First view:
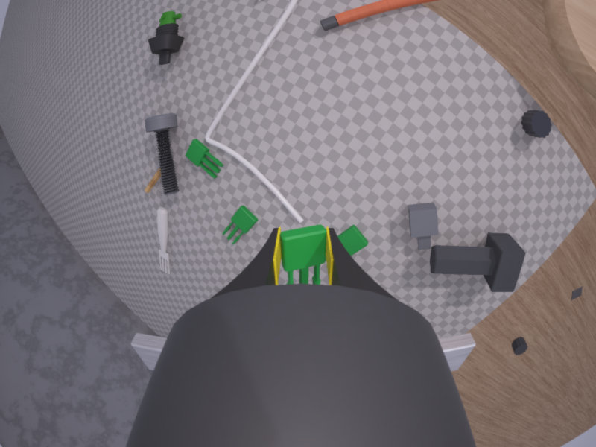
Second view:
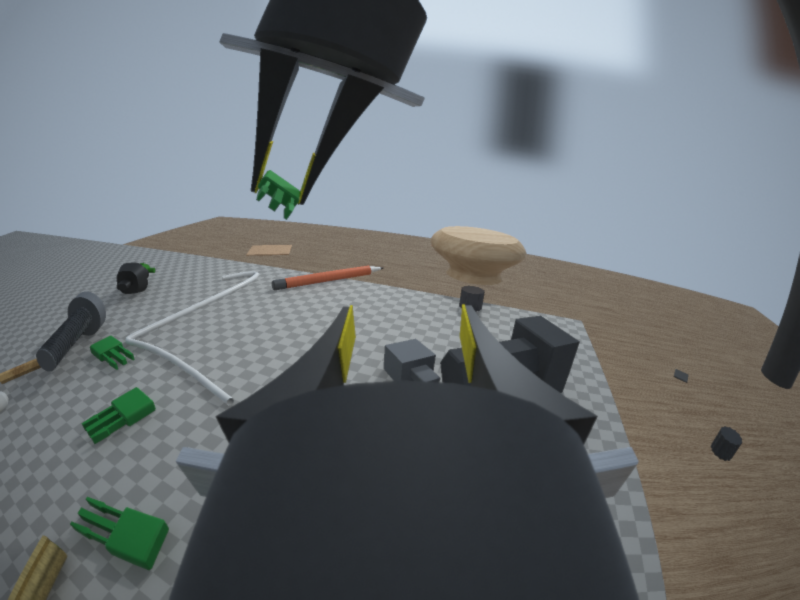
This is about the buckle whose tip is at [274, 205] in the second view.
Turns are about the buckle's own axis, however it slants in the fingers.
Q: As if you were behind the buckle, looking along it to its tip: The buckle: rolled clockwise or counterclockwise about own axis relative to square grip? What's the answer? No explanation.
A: Counterclockwise

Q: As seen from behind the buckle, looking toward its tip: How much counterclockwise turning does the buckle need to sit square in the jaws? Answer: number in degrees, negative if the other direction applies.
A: -19.6
